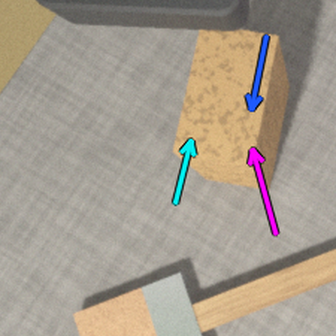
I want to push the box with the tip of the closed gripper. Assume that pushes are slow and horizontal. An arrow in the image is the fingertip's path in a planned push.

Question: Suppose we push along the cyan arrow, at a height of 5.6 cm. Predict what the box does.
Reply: It slides, and turns clockwise by about 10° (seen from above).
